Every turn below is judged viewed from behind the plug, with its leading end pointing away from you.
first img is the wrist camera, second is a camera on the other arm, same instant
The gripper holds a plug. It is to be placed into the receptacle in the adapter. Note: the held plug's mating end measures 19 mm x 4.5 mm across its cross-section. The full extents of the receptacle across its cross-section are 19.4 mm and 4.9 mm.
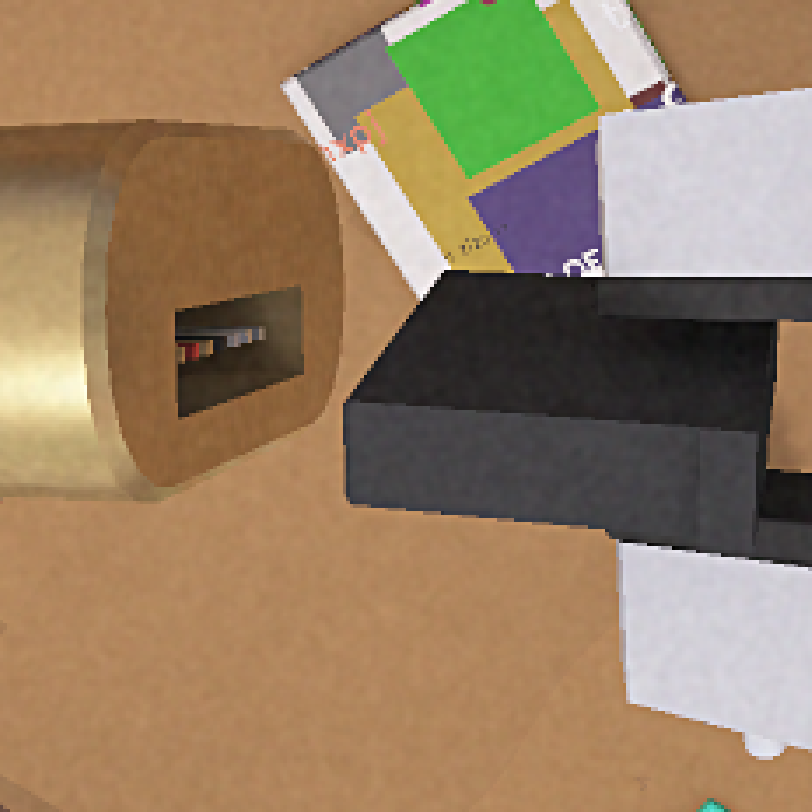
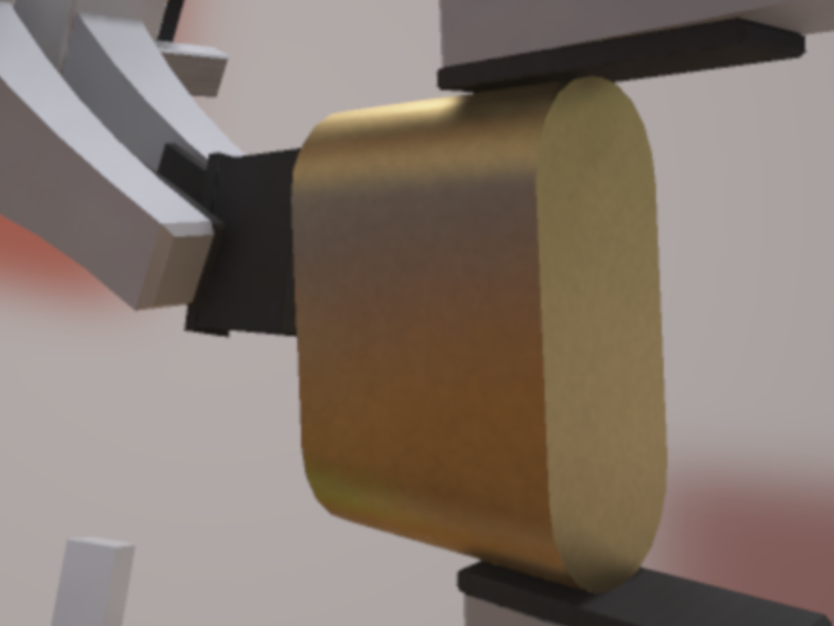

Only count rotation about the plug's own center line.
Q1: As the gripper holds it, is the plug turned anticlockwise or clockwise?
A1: anticlockwise
